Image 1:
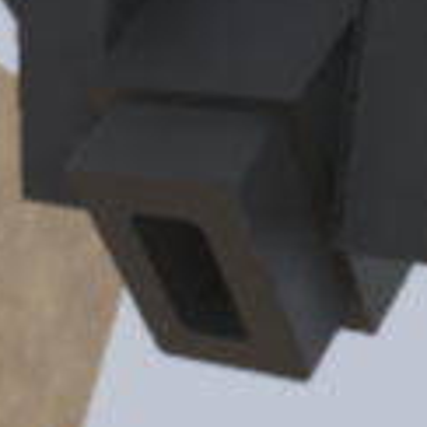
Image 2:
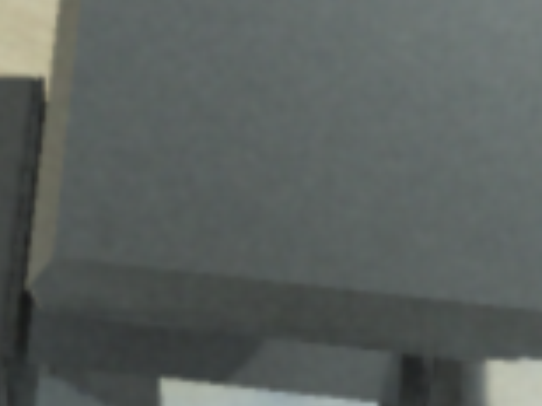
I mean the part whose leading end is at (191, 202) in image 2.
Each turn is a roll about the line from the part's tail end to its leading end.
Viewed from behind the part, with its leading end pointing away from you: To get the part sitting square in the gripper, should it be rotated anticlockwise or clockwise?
anticlockwise

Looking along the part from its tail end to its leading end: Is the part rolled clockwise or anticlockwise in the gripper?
clockwise
